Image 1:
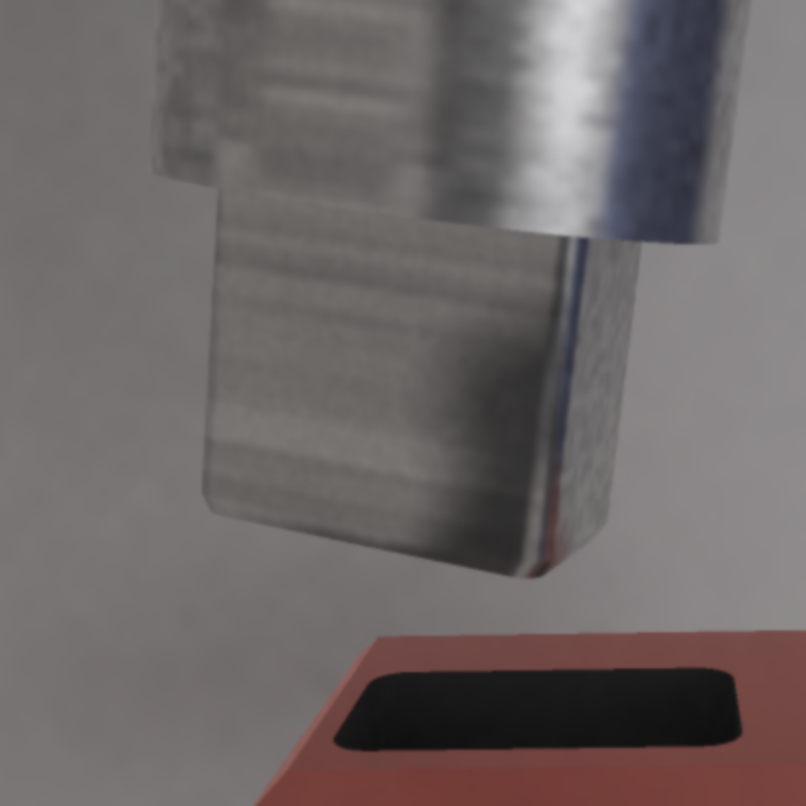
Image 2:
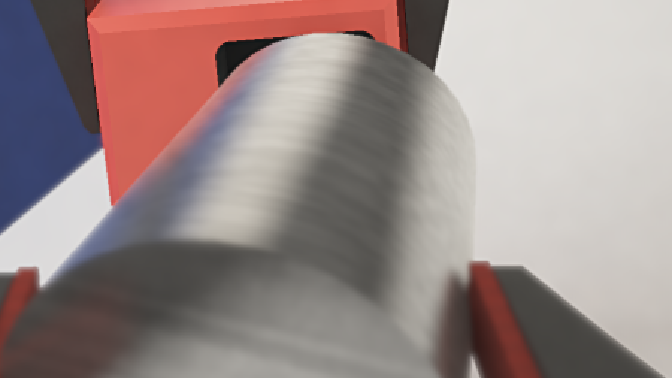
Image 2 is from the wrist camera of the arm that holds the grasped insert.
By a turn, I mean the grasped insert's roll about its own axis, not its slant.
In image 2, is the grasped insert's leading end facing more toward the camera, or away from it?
away

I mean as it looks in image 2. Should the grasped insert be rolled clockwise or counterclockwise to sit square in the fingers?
counterclockwise
